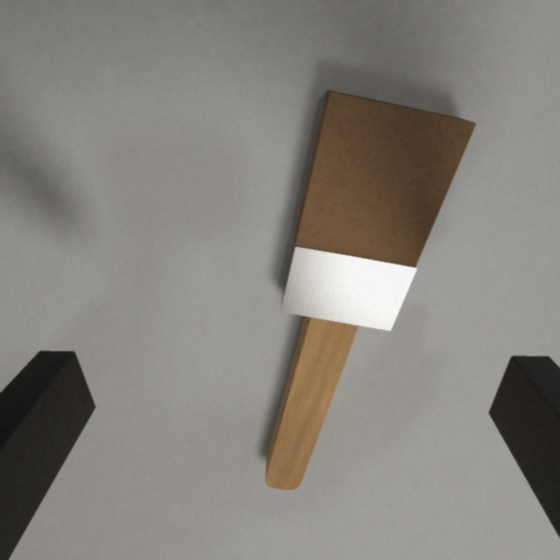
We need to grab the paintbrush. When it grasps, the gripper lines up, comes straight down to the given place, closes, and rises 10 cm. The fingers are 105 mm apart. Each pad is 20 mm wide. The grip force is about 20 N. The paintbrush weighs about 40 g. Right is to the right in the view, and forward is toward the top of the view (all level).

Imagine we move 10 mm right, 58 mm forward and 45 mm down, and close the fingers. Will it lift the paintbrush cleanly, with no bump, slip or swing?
Yes.

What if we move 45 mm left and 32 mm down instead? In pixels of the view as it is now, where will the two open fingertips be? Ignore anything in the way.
(2, 307) and (313, 310)

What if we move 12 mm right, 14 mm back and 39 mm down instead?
(178, 332) and (468, 335)

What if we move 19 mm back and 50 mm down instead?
(157, 323) and (422, 325)

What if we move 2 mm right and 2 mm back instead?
(96, 386) and (505, 391)

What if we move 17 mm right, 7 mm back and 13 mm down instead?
(170, 367) and (527, 371)

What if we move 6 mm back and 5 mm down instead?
(100, 382) and (483, 387)

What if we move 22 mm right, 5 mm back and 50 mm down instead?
(209, 295) and (487, 297)

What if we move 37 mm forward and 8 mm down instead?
(60, 237) and (531, 238)
